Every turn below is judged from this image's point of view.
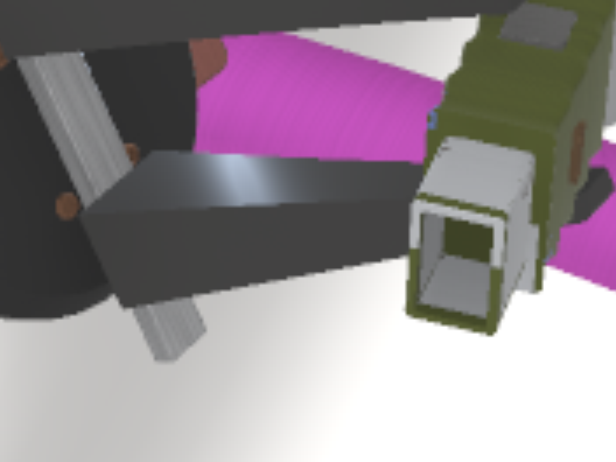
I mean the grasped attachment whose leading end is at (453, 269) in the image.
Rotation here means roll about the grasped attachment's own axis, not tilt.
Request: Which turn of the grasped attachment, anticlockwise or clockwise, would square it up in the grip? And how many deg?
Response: anticlockwise, 26°
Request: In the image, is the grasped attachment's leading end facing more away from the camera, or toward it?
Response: toward
